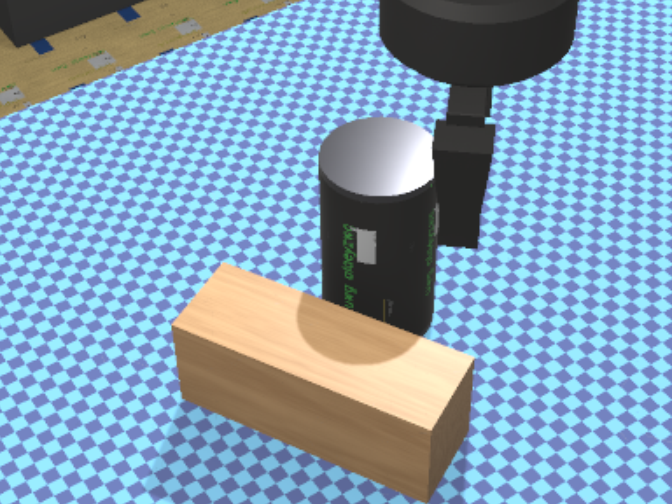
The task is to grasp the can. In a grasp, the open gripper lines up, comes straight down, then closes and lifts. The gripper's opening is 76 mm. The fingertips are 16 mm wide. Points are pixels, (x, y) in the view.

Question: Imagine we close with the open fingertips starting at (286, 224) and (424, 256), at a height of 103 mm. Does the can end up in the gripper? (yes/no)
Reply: no
